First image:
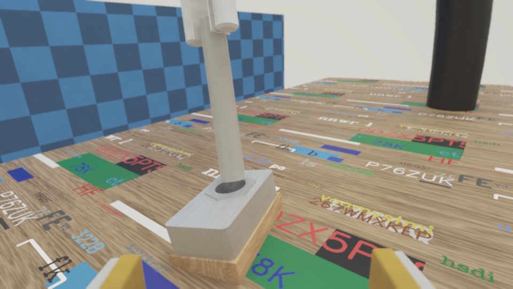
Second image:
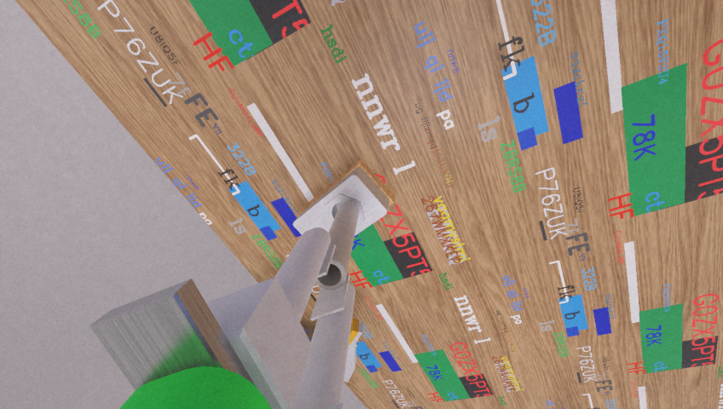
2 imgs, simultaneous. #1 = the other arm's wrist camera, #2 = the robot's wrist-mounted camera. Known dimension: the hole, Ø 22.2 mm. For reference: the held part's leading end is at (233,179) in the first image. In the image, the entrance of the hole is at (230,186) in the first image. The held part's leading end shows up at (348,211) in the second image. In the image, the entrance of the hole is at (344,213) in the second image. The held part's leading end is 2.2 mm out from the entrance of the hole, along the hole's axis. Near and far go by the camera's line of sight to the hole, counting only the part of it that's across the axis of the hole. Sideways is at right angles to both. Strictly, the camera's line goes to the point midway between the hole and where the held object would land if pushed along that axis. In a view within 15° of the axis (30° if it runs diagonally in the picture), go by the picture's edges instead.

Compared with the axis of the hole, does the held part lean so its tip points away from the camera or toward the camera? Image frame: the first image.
Toward
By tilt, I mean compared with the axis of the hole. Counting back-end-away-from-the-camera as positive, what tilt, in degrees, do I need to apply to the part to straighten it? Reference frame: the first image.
-12.6 degrees
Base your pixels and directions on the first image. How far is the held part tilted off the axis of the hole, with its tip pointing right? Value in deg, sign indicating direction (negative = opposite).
-5.5
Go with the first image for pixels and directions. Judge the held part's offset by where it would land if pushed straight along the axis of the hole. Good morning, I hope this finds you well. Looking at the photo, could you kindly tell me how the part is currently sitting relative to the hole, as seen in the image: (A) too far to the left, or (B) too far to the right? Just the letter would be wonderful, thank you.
B
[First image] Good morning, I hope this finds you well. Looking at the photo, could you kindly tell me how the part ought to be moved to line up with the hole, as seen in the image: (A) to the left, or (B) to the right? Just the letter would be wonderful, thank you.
A
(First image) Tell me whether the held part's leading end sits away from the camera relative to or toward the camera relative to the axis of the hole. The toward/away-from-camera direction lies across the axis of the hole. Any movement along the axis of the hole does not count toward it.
Away
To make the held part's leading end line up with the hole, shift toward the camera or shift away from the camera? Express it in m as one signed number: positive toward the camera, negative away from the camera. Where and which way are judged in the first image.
0.0047
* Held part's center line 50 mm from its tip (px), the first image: (224,110)
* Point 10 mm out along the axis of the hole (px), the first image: (227,173)
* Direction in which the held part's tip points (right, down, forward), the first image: [0.13, 0.99, 0.05]
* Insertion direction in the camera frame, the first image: [0.19, 0.94, 0.27]
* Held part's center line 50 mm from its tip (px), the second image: (342,231)
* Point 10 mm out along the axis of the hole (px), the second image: (341,219)
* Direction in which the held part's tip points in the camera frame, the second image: [0.05, -0.26, 0.96]
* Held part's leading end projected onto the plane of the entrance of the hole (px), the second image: (349,210)
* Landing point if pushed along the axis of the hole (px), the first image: (234,182)
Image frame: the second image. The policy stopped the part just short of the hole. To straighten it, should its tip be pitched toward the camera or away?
Its tip should be pitched toward the camera.
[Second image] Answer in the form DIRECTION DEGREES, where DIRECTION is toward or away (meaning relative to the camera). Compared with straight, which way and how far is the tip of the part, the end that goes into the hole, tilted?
away 13.3
